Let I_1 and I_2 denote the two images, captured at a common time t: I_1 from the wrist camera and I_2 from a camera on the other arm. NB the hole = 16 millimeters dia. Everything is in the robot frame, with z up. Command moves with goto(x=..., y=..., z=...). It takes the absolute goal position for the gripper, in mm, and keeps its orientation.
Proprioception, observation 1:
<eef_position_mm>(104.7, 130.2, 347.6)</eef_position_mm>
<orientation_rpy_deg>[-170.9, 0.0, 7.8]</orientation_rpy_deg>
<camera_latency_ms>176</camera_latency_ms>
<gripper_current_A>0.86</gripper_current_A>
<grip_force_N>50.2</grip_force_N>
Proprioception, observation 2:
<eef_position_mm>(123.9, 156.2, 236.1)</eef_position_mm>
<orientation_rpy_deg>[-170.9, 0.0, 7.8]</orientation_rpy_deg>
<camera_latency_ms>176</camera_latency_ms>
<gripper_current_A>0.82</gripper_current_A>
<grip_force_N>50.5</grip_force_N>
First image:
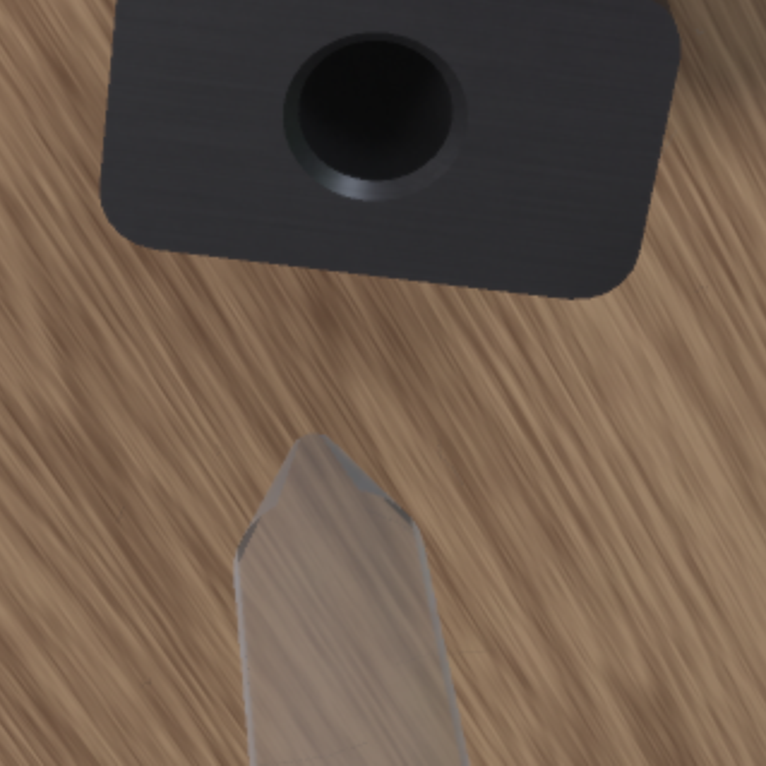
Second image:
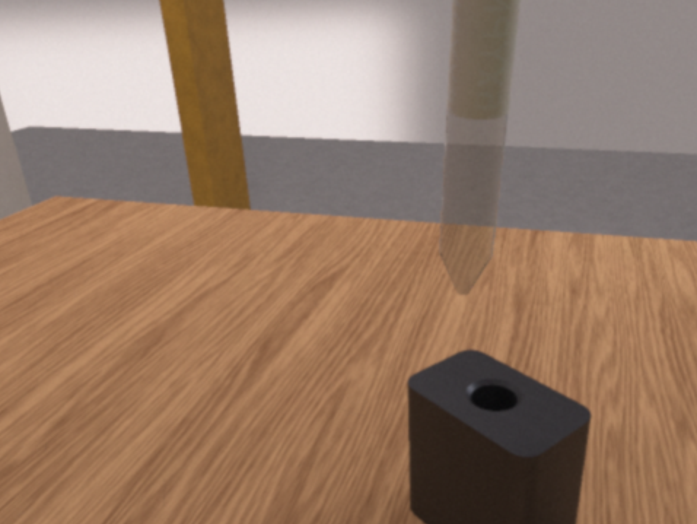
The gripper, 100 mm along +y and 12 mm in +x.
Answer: goto(x=135.9, y=256.2, z=236.1)
